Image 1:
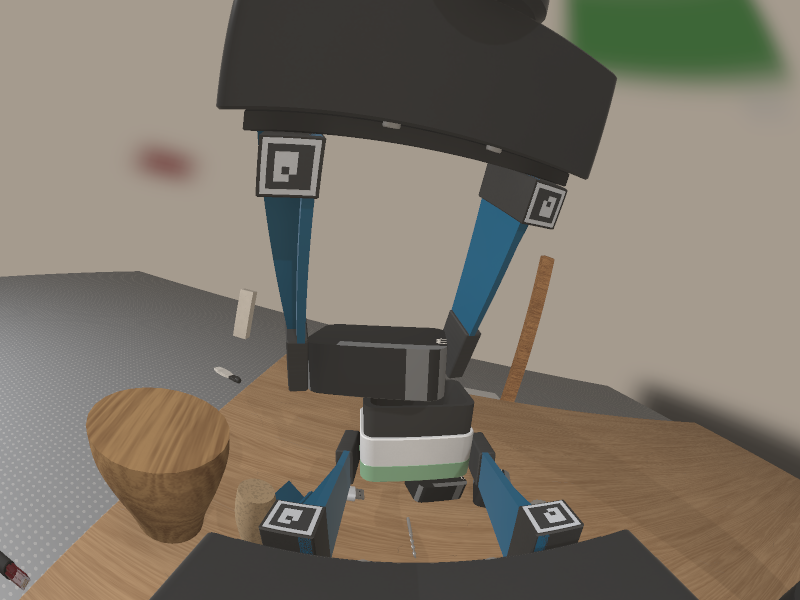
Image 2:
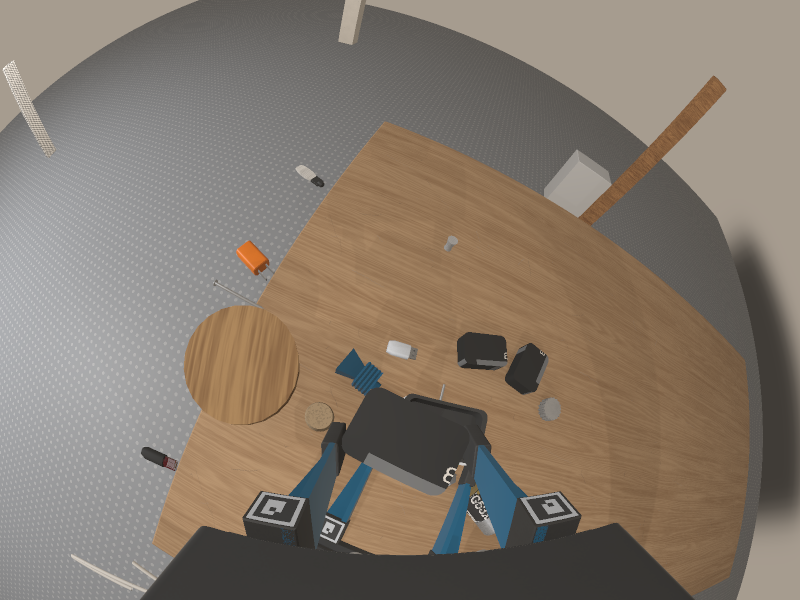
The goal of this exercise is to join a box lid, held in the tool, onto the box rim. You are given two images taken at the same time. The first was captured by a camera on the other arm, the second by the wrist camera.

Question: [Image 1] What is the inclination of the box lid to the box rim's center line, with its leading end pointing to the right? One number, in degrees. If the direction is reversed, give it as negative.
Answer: 1.4
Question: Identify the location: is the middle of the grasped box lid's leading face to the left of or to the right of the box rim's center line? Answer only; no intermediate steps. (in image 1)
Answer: left
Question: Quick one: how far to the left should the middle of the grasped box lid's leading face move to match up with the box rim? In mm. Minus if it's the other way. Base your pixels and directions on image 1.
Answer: -19.3
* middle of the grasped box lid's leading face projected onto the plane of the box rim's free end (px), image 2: (403, 442)
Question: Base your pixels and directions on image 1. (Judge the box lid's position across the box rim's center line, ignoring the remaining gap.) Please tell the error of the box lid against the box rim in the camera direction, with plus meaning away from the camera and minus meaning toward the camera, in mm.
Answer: -17.1 mm
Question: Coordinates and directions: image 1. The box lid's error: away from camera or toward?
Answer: Toward the camera.
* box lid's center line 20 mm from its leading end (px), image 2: (405, 441)
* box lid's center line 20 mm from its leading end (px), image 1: (379, 340)
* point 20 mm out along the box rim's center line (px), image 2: (447, 427)
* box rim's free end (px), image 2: (442, 429)
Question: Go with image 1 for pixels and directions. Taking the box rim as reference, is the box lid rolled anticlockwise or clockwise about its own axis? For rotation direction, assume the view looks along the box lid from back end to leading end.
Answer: clockwise
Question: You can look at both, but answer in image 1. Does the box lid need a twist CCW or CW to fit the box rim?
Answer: It needs a 12.0° twist CCW.
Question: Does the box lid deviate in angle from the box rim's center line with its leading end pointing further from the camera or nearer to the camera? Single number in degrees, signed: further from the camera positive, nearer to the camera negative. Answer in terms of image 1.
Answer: 0.3
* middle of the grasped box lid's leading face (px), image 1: (378, 380)
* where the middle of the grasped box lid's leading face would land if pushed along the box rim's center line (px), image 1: (378, 404)
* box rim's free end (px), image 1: (416, 392)
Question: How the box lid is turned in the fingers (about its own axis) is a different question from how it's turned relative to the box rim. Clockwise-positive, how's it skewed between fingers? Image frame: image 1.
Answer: +25.7°
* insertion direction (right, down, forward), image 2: [-0.03, 0.43, 0.90]
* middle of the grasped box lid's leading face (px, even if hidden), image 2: (404, 442)
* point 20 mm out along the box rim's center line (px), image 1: (418, 357)
